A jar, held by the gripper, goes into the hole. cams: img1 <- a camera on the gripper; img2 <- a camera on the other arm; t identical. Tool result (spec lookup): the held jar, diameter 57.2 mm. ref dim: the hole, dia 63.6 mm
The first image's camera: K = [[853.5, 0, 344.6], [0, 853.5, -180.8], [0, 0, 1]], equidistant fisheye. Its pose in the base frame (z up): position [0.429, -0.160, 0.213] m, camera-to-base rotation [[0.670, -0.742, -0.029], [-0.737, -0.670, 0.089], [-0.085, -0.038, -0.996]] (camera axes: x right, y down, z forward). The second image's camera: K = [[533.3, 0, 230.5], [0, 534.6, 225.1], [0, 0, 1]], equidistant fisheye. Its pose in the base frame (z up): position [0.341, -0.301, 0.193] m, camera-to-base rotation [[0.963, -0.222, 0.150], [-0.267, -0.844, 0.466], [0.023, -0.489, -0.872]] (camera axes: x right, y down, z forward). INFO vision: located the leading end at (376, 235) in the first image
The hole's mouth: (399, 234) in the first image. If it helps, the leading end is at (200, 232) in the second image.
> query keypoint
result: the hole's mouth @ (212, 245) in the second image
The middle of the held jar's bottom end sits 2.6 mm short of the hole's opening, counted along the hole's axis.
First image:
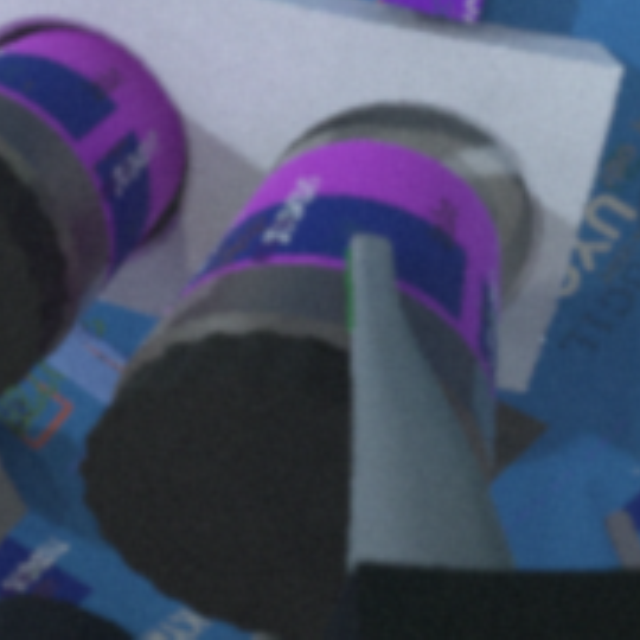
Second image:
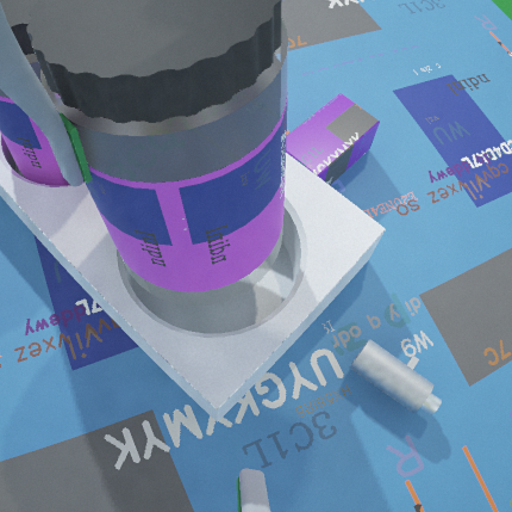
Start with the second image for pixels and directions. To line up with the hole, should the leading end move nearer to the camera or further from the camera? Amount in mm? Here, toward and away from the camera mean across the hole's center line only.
Nearer, 4 mm

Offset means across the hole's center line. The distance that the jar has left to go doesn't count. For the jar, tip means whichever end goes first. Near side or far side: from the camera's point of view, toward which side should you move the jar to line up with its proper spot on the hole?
Near side

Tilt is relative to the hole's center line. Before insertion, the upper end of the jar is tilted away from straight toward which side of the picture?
Left

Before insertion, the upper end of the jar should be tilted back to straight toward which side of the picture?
Right
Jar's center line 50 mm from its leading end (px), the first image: (335, 350)
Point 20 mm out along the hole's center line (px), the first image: (397, 273)
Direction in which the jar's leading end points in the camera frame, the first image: [0.18, 0.03, 0.98]
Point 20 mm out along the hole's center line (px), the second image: (211, 216)
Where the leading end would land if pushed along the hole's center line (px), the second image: (200, 236)
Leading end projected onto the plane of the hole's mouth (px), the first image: (377, 230)
